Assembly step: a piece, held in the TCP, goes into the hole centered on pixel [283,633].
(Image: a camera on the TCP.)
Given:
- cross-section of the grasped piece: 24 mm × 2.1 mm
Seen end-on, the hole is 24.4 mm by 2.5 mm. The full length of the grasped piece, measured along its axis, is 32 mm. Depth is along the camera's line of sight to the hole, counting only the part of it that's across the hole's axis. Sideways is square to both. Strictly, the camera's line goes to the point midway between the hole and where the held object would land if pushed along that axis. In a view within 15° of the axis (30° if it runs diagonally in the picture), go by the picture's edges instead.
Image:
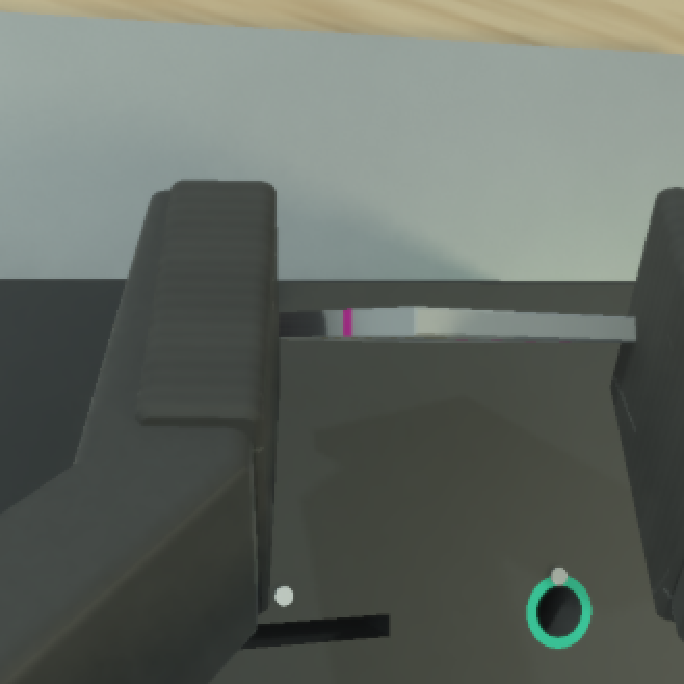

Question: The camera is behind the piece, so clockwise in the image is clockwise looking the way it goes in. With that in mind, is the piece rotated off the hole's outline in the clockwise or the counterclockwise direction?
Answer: It's rotated off in the clockwise direction.

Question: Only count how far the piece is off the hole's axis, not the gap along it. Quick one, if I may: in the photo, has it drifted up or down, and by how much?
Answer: Up, 30.2 mm

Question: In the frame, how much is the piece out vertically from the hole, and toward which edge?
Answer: 30.2 mm, toward the top edge

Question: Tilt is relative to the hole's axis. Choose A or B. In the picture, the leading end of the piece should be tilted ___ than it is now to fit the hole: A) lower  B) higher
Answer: B

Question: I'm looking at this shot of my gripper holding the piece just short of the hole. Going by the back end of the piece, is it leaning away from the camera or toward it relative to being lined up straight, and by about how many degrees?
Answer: Away from the camera, 16°

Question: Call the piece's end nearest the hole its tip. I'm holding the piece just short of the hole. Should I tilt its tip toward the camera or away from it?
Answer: Away from the camera.

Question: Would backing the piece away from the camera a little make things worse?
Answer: No

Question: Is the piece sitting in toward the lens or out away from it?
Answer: in
